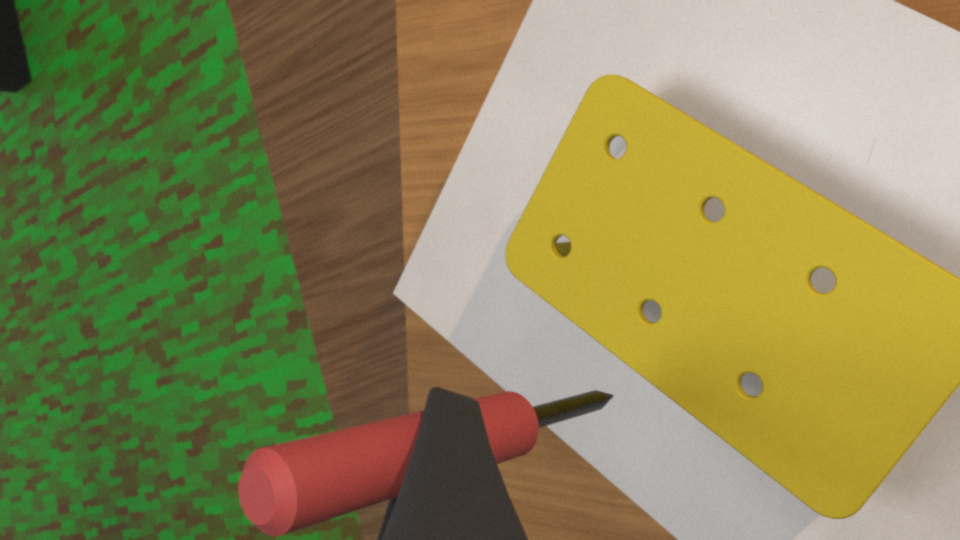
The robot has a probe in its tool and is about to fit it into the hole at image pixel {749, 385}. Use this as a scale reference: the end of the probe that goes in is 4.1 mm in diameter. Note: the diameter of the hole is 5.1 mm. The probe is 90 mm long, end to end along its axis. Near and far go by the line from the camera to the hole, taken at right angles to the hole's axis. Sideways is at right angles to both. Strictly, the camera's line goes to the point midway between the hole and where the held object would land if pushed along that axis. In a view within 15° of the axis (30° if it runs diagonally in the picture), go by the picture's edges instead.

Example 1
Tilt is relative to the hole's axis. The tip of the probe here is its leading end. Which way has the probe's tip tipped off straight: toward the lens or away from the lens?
Toward the lens, by 3°.
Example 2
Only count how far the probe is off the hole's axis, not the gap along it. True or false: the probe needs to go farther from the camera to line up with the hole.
False
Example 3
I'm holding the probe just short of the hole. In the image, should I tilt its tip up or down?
Up
